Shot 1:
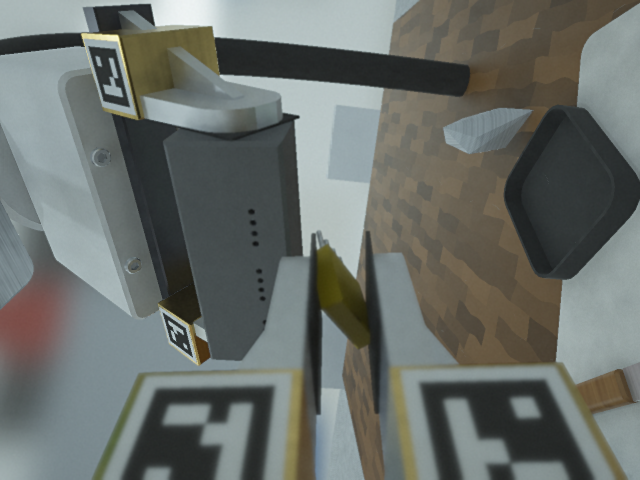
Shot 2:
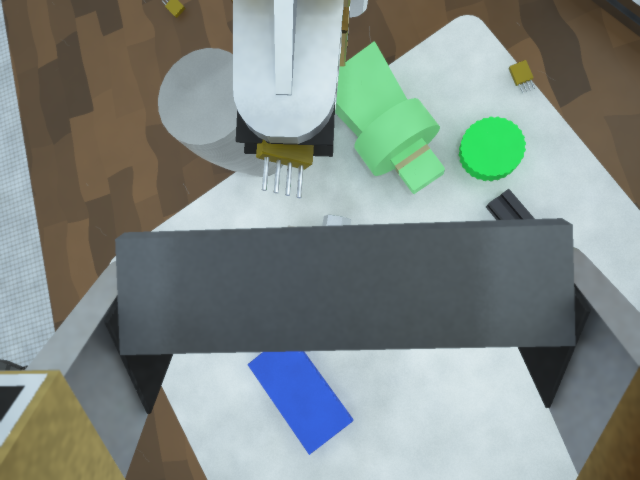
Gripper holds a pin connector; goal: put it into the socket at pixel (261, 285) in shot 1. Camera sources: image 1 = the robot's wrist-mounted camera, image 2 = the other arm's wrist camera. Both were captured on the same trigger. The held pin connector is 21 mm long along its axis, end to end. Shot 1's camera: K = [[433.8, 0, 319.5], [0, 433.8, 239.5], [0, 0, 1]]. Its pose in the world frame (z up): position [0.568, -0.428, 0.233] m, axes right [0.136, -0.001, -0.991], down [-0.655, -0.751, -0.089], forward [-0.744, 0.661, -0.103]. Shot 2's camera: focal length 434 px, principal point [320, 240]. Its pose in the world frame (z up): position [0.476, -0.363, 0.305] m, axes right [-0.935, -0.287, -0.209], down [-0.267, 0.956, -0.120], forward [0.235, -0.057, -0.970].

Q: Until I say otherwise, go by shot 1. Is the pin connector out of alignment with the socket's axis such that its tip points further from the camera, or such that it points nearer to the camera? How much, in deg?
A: 0°
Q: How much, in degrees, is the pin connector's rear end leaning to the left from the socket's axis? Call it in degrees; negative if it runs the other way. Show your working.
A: Tip at [329, 245]
20 mm back along its center line: [349, 321]
If it were straight, that would be at [317, 314]
The difference has a component of 32.8 px to the right
At about 6.59 px/mm, that's 32.8 / 6.59 = 5.0 mm
Its rear end leans asin(5.0 / 20) = 14° that way, so its tip points to the left
=> -14
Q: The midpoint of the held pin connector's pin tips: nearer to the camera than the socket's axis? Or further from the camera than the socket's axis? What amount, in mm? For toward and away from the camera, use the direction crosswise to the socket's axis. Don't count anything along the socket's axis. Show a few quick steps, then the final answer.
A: Shot 1: tip at [329, 245], socket at [261, 285]
Shot 2: tip at [281, 193], socket at [363, 225]
Let g be the gap along the axis, d the offset away from shot 1's camera, and s the offset to the right in shot 1
s ≈ 11.3 mm
In shot 1 it looks -11.3 mm out along the axis: 0.63 g + 0.77 d - 0.07 s = -11.3
In shot 2 it looks 7.0 mm out along the axis: 1.0 g - 0.01 s = 7.0
Solving: g = 7.1 mm, d = -19.5 mm
=> nearer, 19.5 mm
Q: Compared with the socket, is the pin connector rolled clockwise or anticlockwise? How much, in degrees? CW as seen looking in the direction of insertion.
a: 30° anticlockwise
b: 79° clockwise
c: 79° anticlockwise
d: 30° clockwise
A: a
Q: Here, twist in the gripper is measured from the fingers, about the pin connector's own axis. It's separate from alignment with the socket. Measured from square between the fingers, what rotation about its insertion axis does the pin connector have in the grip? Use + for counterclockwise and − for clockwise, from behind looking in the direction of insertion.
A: 28°
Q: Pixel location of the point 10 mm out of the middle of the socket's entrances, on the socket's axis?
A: [250, 314]
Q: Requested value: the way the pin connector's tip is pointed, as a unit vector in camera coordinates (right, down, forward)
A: [-0.14, -0.56, 0.81]
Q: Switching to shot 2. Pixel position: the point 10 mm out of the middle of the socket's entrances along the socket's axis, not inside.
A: [361, 164]
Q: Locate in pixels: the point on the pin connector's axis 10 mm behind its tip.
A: [285, 148]
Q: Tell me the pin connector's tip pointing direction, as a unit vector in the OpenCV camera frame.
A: [-0.06, 0.98, -0.21]
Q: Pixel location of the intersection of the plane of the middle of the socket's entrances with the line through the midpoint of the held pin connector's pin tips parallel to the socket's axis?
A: [283, 229]
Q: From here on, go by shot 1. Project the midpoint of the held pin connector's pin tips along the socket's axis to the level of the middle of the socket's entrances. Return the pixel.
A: [332, 227]
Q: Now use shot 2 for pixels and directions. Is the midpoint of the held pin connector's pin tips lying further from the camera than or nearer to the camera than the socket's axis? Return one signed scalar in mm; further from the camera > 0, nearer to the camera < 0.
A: 17.1
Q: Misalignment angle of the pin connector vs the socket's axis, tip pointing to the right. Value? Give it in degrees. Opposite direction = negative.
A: -5
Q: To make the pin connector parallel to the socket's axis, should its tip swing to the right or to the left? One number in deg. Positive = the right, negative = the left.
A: 5
